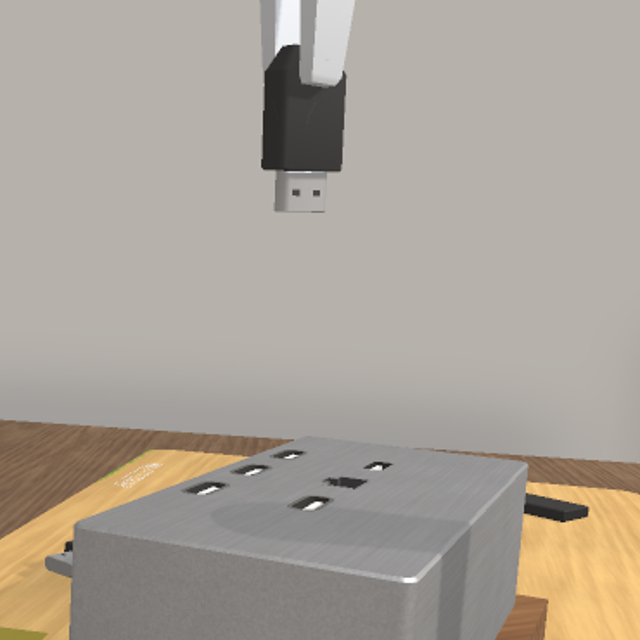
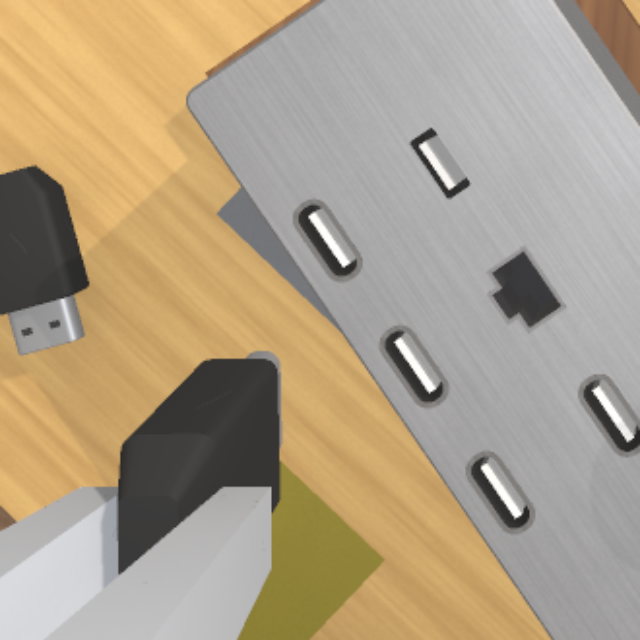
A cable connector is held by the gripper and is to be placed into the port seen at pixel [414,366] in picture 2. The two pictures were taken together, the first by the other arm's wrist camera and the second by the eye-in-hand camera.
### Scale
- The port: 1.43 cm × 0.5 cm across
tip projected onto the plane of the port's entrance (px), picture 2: (383, 291)
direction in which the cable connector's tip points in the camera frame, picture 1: [-0.03, 0.98, 0.21]
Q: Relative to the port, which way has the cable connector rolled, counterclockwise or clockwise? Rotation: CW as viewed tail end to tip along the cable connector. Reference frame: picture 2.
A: clockwise
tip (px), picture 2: (263, 403)
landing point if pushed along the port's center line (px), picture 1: (283, 463)
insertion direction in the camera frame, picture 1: [-0.06, 0.99, 0.14]
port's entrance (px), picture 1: (251, 469)
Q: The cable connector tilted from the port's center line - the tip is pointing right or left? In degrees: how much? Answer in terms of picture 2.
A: left, 3°
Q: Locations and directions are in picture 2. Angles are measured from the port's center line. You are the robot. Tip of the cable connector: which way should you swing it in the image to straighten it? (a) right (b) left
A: a
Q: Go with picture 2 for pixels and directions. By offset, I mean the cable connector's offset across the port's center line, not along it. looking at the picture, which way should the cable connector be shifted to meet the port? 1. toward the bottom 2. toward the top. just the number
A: 1
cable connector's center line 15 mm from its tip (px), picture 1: (302, 149)
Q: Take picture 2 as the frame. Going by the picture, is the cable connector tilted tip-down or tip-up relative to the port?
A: tip-up
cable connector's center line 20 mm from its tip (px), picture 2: (211, 470)
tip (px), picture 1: (299, 211)
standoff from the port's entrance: 62.8 mm
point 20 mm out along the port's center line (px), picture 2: (386, 402)
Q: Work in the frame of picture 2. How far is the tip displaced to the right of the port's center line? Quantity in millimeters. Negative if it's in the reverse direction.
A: -5.4
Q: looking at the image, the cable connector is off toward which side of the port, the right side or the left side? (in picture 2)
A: the left side
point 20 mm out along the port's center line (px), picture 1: (256, 388)
